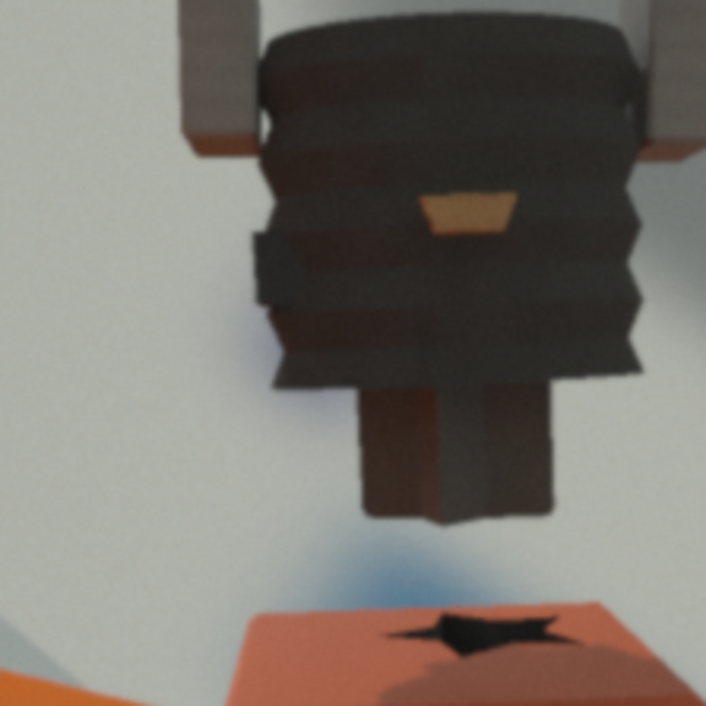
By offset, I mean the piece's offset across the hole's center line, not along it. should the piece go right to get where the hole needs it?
yes
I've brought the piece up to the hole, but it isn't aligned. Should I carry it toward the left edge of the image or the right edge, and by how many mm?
The right edge, 2.0 mm
